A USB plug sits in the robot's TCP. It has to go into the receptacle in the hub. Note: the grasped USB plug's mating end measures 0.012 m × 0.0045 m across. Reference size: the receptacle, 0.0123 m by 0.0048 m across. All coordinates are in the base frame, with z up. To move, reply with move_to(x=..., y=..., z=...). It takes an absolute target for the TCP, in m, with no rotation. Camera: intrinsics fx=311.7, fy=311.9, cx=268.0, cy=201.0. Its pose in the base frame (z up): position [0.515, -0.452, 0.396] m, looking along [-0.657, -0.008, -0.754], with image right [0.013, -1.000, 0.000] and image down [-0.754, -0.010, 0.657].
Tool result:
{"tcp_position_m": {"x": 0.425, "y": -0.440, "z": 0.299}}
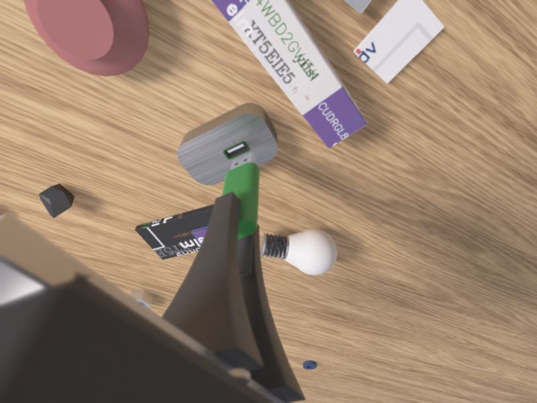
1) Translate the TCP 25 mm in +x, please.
move_to(x=0.450, y=-0.440, z=0.299)
